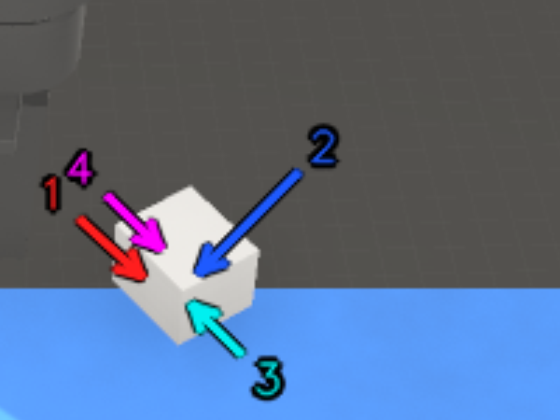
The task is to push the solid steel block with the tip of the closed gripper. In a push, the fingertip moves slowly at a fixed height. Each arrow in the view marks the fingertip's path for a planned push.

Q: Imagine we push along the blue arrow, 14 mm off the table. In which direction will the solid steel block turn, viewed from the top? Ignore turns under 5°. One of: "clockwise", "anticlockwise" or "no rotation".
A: clockwise
